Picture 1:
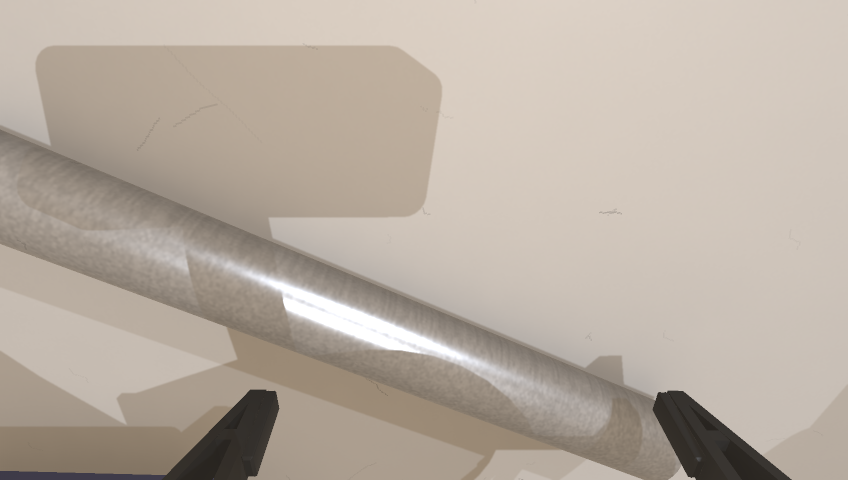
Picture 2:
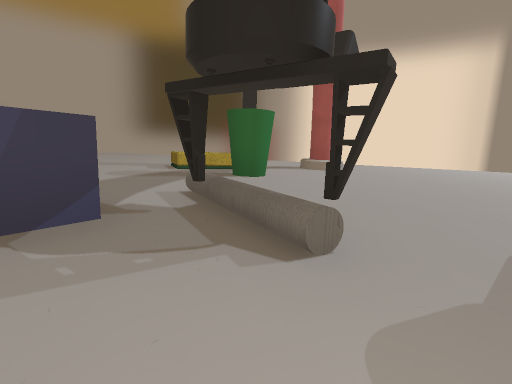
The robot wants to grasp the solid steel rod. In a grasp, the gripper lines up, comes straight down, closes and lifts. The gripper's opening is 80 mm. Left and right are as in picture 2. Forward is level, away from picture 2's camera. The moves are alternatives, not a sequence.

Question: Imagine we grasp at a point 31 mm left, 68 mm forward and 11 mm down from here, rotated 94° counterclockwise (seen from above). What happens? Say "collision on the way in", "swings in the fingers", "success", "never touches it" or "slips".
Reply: swings in the fingers

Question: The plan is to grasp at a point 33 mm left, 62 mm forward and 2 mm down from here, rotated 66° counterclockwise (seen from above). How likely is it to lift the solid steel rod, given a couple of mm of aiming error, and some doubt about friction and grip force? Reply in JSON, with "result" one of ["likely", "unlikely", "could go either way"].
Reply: {"result": "unlikely"}

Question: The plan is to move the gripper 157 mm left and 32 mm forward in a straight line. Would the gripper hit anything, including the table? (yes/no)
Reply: yes

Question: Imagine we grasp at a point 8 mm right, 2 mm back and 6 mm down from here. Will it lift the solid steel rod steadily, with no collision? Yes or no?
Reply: No

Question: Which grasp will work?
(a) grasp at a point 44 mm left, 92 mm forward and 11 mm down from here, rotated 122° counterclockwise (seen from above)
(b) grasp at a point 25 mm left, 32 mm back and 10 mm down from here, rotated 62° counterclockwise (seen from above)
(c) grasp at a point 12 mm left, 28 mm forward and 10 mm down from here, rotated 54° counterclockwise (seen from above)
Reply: (c)
